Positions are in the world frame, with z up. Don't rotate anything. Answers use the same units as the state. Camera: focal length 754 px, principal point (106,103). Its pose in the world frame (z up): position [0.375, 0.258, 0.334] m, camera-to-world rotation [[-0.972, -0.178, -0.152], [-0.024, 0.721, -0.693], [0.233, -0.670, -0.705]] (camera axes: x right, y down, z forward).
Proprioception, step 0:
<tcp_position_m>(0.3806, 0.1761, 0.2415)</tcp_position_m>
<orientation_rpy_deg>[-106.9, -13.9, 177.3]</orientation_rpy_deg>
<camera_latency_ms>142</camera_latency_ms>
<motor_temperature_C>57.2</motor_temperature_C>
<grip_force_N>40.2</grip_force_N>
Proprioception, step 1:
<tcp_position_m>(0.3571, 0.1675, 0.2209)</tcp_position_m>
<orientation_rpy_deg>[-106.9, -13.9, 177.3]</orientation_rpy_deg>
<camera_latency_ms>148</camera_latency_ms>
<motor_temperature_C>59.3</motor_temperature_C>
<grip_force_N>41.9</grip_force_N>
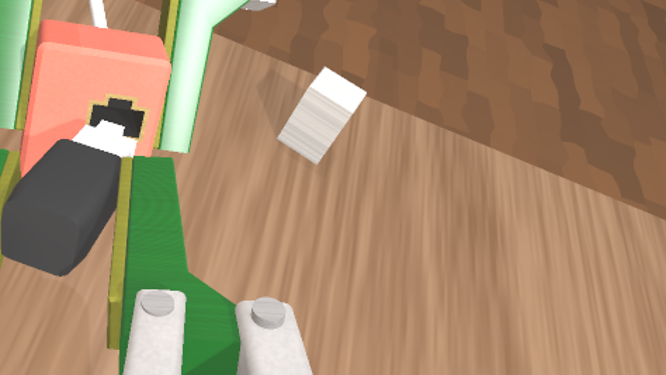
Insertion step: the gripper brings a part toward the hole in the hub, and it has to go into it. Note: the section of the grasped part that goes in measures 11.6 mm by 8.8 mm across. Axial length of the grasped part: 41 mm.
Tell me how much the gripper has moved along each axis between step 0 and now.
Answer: (-0.0235, -0.0086, -0.0206)
